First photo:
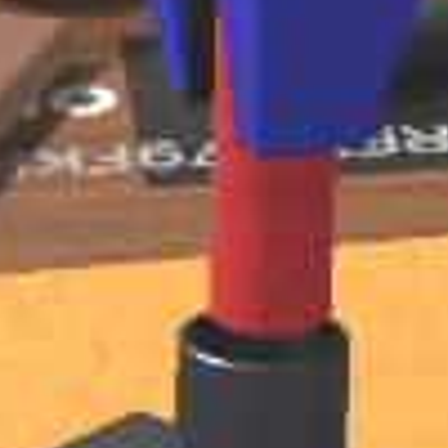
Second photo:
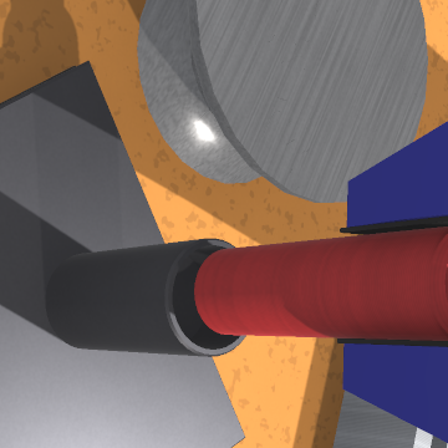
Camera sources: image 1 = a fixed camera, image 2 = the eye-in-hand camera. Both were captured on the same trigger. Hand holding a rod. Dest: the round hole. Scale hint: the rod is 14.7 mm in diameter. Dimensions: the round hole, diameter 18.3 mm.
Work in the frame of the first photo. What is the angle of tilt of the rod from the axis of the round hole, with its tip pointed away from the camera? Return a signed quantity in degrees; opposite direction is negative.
0

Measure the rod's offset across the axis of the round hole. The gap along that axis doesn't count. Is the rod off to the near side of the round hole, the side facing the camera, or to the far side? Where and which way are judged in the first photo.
near

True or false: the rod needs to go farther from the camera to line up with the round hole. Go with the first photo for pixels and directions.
True
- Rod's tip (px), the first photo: (268, 319)
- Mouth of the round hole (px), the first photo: (263, 334)
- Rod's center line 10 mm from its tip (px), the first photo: (271, 240)
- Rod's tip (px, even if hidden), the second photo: (223, 291)
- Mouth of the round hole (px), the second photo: (214, 297)
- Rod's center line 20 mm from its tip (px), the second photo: (331, 288)
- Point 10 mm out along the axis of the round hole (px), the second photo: (262, 296)
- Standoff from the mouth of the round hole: 2 mm
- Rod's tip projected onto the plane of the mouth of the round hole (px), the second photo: (213, 292)
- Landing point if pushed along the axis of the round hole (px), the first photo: (268, 336)
